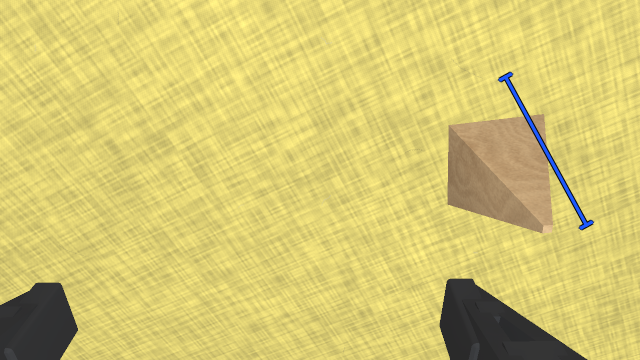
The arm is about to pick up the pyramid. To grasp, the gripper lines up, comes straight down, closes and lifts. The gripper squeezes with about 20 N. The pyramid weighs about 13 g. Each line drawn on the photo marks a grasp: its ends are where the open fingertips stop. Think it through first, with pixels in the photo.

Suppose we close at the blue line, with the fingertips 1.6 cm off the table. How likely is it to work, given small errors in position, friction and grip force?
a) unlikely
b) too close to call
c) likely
Open fingertips: [505, 76] and [586, 225]
Way in: clear.
The fingers overlap it by 1.1 cm from their tips.
They meet a corner or a slope.
That's too steep for friction to hold.
Answer: a
